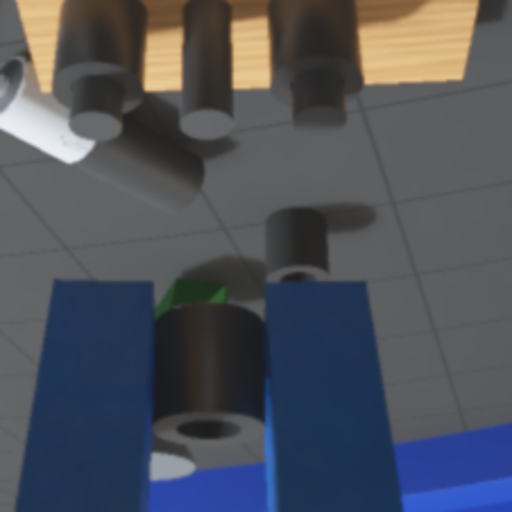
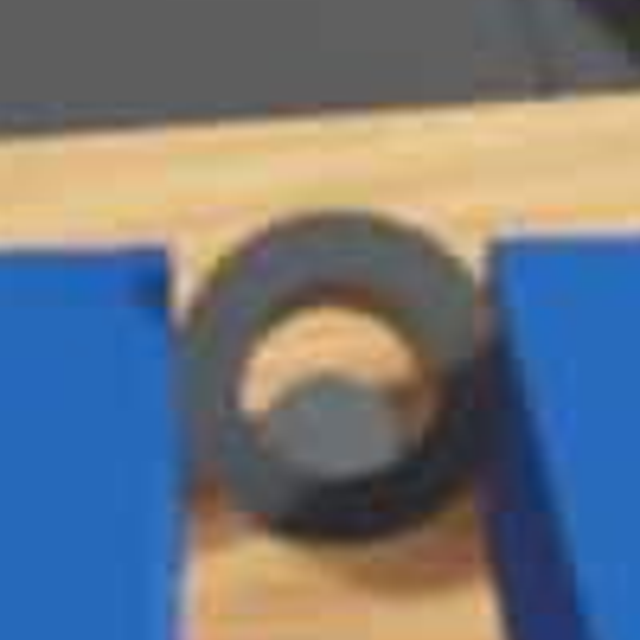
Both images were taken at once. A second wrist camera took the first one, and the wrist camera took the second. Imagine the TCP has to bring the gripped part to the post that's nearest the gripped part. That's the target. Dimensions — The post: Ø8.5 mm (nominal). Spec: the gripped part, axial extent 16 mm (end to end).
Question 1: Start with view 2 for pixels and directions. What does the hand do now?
Move the gripped part 1 mm to the right. Then guide it straight on.
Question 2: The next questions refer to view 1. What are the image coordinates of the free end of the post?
(206, 125)
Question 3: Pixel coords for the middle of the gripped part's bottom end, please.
(209, 323)
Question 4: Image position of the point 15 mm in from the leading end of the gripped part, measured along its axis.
(208, 422)
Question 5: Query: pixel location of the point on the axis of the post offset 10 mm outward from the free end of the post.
(206, 179)
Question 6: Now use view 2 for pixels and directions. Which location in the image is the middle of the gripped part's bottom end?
(331, 399)
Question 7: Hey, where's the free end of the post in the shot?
(327, 441)
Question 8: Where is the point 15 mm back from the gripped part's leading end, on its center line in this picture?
(339, 378)
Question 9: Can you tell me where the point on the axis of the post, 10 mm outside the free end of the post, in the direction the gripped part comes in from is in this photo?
(331, 433)
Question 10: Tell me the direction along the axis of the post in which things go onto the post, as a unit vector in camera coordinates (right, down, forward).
[-0.01, 0.10, 0.99]
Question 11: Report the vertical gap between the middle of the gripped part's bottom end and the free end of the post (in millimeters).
34 mm
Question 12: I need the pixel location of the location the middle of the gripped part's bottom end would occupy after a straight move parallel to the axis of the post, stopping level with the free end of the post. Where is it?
(318, 433)
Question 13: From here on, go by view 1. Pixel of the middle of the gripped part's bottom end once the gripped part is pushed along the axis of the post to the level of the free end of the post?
(210, 126)
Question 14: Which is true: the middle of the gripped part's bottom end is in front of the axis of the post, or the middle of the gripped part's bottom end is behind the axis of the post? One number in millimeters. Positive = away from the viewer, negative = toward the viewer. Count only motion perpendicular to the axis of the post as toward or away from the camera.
1
